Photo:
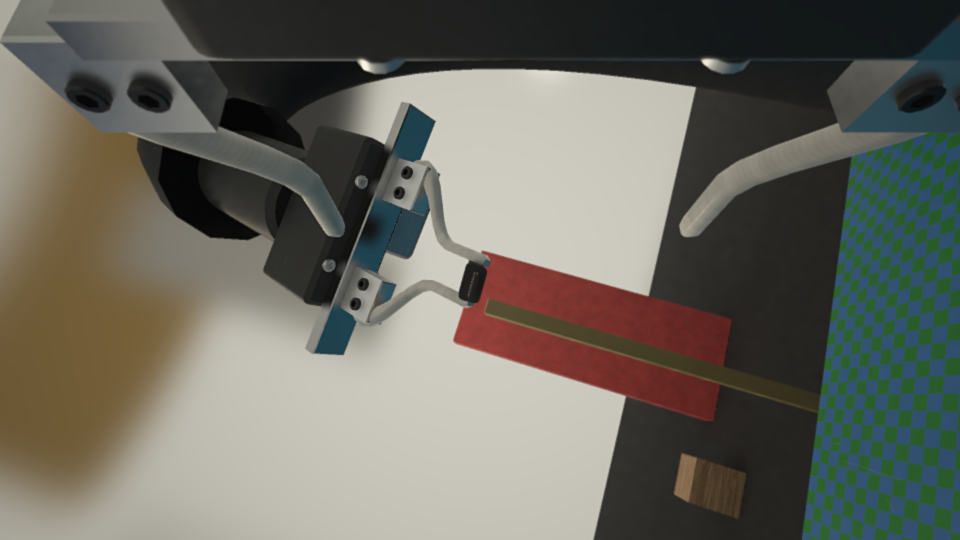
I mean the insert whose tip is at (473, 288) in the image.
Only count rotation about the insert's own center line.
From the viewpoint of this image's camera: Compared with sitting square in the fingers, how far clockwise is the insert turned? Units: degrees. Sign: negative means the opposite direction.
-6
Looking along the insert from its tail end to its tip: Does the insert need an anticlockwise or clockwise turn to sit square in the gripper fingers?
anticlockwise
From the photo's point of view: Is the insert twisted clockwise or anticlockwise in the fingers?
anticlockwise
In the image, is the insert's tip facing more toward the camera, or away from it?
toward
